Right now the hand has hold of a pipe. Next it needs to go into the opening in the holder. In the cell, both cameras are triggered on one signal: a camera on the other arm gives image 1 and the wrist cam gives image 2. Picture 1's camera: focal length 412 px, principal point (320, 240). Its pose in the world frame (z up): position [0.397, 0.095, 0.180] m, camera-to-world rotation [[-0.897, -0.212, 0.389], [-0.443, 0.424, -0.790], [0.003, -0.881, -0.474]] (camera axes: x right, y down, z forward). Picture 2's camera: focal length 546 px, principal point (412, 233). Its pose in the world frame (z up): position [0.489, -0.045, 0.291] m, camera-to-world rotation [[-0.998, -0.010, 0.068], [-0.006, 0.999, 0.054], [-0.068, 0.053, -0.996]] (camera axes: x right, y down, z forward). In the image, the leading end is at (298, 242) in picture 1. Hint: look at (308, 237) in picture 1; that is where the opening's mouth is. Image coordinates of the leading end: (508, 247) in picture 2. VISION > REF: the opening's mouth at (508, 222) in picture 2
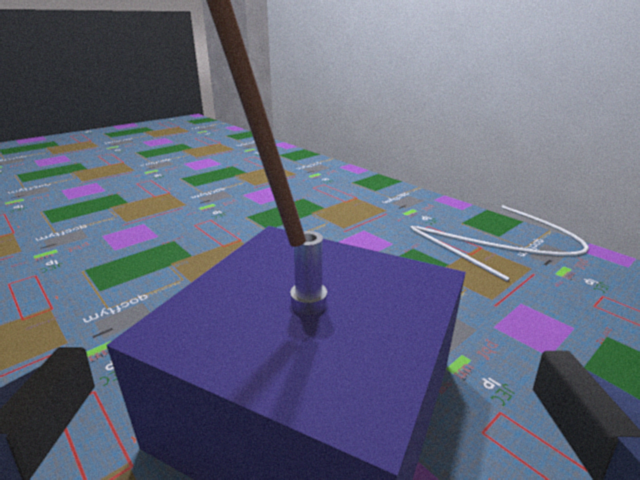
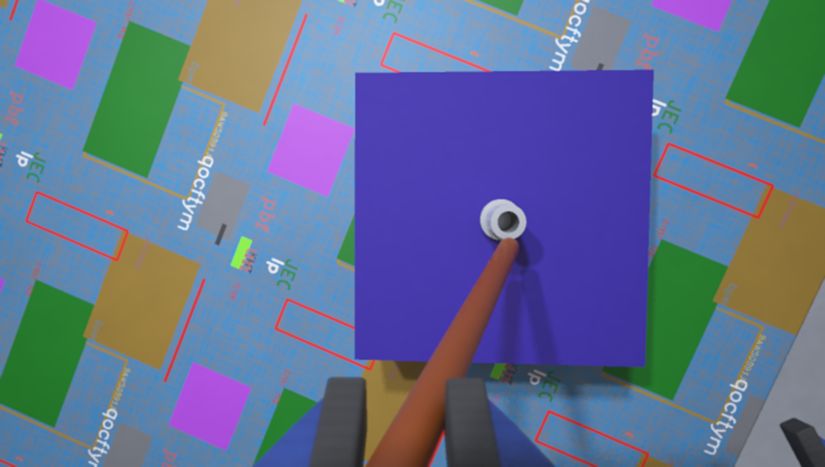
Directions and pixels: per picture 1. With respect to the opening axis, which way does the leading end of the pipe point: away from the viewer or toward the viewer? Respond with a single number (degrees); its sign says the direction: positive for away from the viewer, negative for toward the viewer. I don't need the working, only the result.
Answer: 1
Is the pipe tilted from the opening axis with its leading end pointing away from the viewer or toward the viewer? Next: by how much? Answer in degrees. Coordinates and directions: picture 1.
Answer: 1° away
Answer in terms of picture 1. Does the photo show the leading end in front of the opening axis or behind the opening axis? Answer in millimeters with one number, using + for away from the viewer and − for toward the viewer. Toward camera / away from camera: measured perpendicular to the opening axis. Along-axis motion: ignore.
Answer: -7.7
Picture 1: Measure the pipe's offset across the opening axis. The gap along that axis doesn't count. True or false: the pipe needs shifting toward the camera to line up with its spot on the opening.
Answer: False
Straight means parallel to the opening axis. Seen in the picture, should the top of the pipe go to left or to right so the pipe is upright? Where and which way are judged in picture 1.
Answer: right
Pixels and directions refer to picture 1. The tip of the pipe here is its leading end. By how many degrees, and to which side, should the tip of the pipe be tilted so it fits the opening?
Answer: 15° to the left
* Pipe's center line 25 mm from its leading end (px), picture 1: (279, 185)
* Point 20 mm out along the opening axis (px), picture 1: (307, 192)
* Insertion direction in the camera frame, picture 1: [0.00, 0.88, 0.47]
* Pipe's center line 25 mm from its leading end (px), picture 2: (499, 265)
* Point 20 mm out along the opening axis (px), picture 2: (515, 224)
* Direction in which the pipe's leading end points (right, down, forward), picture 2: [0.28, -0.19, 0.94]
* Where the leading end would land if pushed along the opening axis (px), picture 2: (508, 246)
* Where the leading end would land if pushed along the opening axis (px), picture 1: (298, 246)
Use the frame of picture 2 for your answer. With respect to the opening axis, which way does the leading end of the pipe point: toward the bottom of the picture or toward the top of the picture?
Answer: Up
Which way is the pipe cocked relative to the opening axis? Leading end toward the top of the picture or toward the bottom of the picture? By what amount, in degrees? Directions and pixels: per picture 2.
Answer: 8° up
